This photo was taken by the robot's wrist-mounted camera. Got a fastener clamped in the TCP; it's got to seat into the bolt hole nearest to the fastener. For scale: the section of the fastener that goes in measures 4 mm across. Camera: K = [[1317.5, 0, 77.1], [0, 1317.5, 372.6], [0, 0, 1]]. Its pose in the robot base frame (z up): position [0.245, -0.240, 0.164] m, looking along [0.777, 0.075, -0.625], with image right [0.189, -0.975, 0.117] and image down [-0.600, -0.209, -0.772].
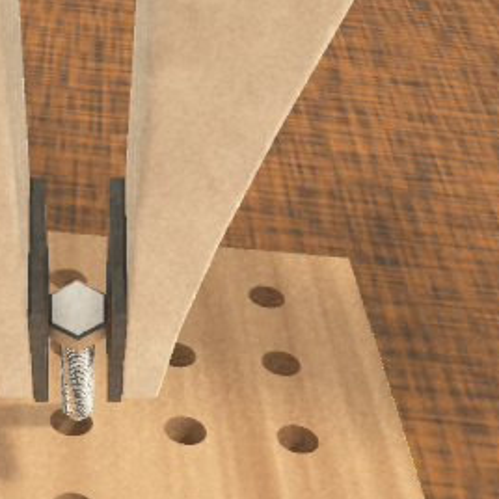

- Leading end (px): [77, 406]
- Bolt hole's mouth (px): [71, 421]
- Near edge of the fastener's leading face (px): [75, 420]
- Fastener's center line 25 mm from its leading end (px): [77, 321]
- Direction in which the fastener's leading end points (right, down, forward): [0.00, 0.39, 0.92]
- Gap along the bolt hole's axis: 2.4 mm
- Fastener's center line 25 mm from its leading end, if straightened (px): [103, 240]
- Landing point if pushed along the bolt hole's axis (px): [75, 420]

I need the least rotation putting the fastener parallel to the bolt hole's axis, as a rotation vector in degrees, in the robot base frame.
[1, 29, 0]

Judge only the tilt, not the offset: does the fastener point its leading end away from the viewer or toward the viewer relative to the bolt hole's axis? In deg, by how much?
Away, 28.6°

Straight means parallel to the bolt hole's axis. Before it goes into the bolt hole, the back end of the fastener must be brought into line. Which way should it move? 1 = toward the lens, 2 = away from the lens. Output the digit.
2

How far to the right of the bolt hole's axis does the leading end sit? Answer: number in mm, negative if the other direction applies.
0.5

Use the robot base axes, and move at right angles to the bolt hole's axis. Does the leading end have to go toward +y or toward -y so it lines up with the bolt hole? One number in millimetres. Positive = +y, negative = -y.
0.5

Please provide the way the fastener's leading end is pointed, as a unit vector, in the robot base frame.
[0.48, -0.01, -0.88]

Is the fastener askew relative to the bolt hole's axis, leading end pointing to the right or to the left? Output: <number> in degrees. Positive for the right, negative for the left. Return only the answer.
3.3

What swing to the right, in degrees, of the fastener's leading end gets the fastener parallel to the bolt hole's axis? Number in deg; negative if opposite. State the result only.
-3.3

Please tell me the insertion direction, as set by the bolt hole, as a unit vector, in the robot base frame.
[0.00, 0.00, -1.00]
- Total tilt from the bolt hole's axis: 28.8°
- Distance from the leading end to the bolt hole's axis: 0.6 mm
